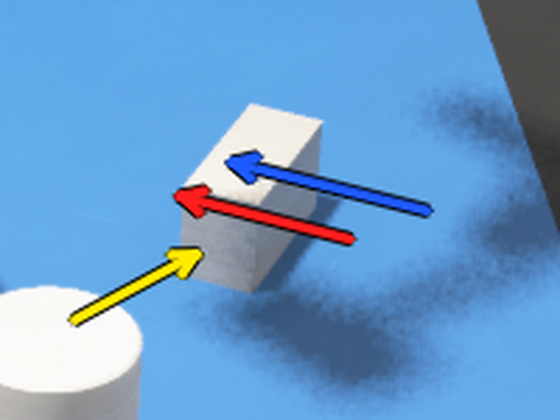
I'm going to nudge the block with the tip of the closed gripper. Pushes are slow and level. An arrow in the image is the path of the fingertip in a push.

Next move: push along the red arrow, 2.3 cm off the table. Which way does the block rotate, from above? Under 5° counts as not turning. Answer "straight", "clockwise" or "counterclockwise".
clockwise
